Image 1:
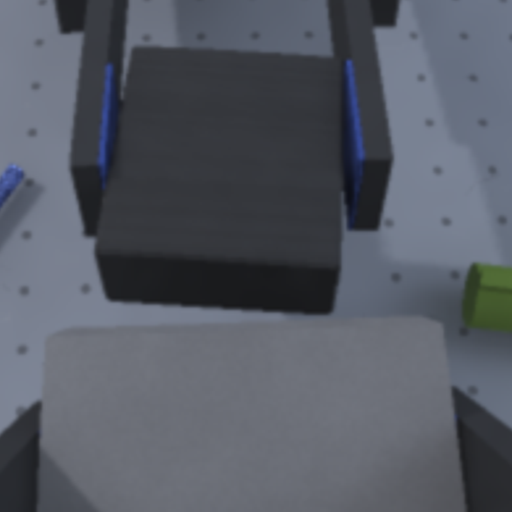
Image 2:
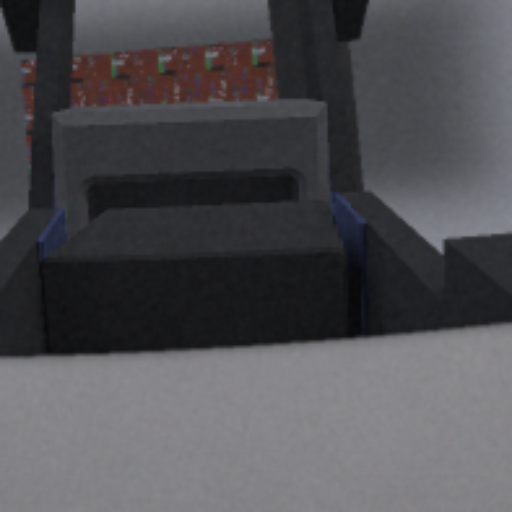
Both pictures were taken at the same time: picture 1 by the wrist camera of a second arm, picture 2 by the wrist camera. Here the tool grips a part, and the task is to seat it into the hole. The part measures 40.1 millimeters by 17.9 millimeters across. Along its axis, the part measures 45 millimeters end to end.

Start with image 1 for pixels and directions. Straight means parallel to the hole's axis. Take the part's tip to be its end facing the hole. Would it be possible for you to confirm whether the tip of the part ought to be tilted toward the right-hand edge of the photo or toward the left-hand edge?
It ought to be tilted toward the right-hand edge.
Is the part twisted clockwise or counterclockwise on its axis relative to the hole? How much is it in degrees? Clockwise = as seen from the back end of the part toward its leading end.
Counterclockwise, 0.8 degrees
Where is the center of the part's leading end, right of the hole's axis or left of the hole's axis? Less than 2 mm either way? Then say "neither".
Left
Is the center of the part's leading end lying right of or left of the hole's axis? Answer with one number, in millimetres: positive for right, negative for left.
-4.0
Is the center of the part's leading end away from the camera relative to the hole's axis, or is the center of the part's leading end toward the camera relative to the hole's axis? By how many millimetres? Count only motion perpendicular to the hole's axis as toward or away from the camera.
Away, 1.9 mm
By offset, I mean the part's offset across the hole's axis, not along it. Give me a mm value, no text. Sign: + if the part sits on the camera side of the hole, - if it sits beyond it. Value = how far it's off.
-1.9
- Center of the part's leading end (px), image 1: (217, 286)
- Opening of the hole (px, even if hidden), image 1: (244, 380)
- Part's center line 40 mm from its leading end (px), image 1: (236, 99)
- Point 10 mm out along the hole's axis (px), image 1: (242, 323)
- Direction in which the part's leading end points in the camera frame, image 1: [-0.04, 0.87, -0.48]
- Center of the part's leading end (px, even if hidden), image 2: (218, 254)
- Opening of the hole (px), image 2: (194, 229)
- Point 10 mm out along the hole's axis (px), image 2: (194, 238)
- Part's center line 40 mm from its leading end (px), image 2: (197, 311)
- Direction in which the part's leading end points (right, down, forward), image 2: [0.03, -0.03, 1.00]
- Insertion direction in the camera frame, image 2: [-0.07, -0.02, 1.00]
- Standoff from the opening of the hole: 18.0 mm
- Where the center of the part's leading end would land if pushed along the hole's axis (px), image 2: (215, 237)
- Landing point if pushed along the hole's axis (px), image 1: (219, 386)
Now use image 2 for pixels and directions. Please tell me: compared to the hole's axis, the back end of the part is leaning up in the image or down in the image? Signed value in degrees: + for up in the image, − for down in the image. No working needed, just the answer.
-0.5
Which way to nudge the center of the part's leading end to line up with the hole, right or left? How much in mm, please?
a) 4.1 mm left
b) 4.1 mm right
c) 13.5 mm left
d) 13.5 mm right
a
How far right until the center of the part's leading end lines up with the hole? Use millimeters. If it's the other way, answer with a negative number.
-4.1
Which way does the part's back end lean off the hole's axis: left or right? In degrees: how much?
Left, 5.8 degrees
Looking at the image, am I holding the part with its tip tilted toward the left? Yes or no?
No
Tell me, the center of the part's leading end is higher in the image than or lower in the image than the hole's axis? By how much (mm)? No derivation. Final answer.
Lower, 1.7 mm
